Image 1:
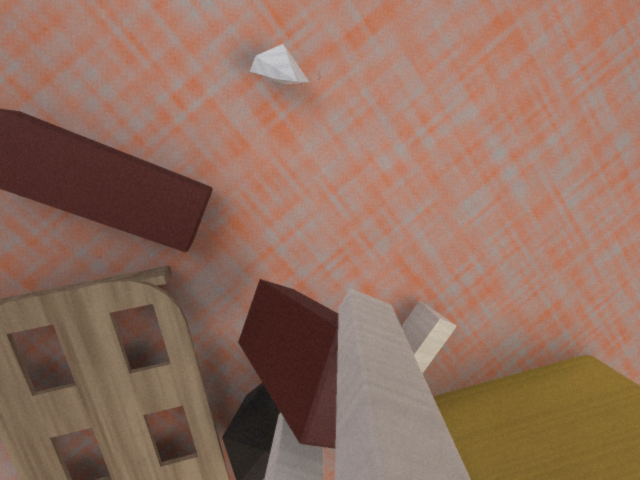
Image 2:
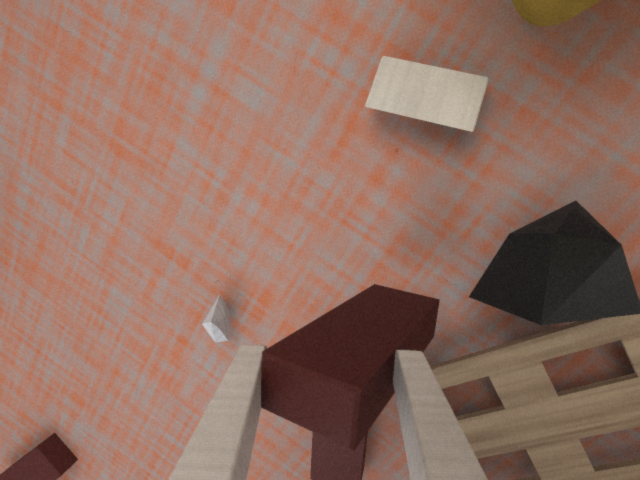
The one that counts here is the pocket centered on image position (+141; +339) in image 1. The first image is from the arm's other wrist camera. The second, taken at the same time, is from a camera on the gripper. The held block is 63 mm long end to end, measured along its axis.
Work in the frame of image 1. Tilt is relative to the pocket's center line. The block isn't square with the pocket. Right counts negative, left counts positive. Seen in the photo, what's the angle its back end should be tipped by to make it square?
8.8°

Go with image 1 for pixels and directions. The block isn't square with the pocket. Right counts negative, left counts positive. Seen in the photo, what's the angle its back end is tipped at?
-8.8°

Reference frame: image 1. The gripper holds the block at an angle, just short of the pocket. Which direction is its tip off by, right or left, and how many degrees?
Left, 8.8 degrees

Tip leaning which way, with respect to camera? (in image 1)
Away from the camera.

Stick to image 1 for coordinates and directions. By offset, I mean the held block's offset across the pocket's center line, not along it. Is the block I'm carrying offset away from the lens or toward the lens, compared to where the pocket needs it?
It's offset toward the lens.

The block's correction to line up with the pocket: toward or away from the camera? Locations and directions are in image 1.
Away

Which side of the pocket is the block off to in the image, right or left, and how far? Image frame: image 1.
Right, 38.3 mm

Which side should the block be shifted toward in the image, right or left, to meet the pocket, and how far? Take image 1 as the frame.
Left, 38.3 mm

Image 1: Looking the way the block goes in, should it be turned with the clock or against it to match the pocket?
Against it

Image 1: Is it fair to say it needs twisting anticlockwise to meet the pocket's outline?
Yes
